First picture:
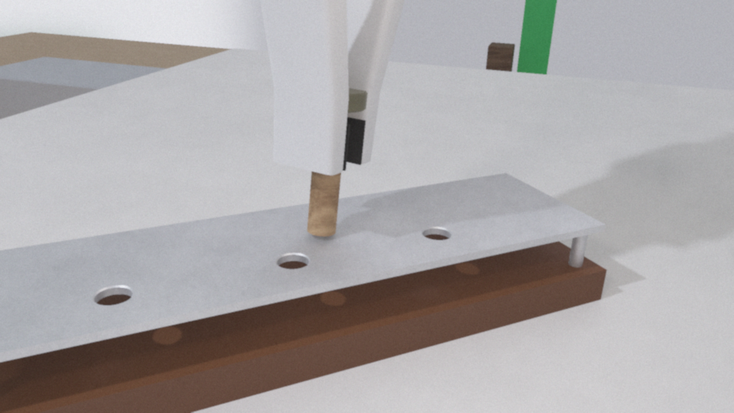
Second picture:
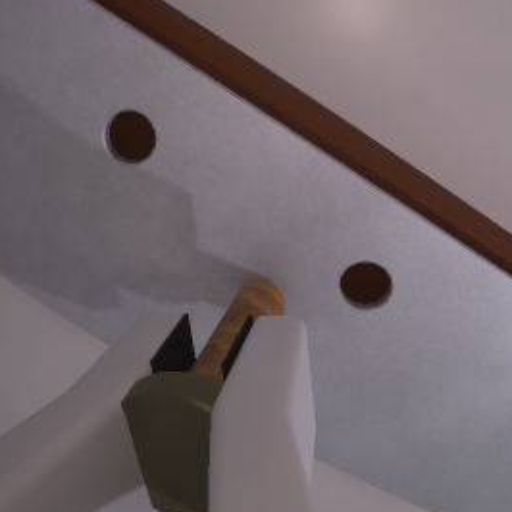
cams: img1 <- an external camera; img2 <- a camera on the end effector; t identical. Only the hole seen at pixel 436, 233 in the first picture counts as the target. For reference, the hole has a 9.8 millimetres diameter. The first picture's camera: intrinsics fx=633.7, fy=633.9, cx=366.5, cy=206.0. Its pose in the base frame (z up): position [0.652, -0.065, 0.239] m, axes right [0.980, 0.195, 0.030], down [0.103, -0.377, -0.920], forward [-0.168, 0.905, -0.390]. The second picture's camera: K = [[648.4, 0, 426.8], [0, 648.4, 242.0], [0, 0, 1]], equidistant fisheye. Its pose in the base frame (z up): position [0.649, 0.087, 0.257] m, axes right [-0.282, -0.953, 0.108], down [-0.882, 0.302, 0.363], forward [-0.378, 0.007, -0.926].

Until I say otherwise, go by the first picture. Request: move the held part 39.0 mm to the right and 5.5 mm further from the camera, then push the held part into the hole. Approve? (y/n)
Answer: No. Tilt the held part's rear end 4° to the left and 5° nearer to the camera, pivoting on its tip. Then make that move, and push it straight in.
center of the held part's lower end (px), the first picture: [321, 231]
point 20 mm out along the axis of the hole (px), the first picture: [441, 178]
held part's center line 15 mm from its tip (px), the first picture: [325, 188]
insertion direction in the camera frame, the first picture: [-0.03, 0.92, 0.39]
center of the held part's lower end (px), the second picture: [260, 304]
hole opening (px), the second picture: [128, 138]
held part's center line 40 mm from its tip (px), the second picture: [195, 429]
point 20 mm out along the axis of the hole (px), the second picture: [87, 166]
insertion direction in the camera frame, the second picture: [-0.11, -0.36, 0.93]
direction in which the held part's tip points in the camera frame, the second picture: [0.00, -0.34, 0.94]
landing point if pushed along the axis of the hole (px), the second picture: [261, 300]
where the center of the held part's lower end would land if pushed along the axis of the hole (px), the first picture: [321, 235]
